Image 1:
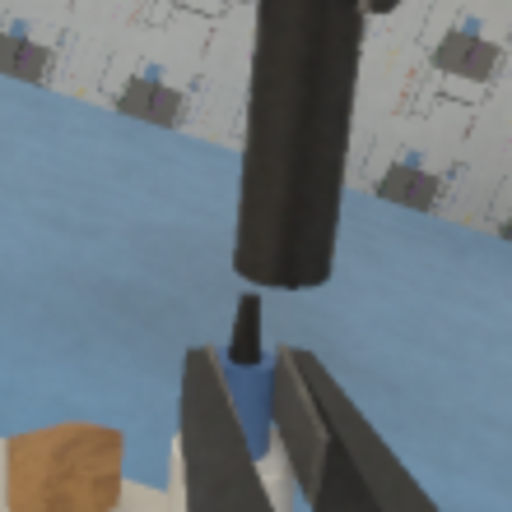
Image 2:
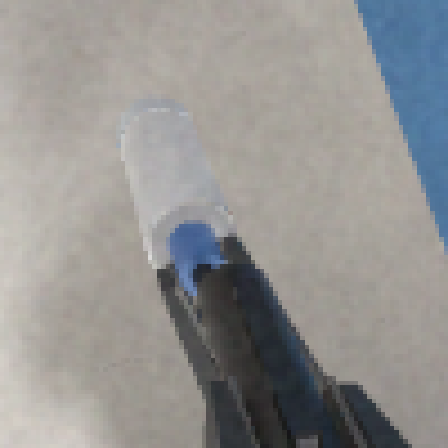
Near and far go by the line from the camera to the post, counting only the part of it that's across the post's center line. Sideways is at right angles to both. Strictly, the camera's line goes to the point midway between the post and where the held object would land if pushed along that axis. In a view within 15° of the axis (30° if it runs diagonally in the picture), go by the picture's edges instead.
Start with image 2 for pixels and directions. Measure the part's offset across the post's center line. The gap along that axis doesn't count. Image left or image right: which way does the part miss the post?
Image right
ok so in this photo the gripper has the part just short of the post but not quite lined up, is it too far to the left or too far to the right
too far to the right
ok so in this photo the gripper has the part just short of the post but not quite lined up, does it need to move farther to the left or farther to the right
farther to the left
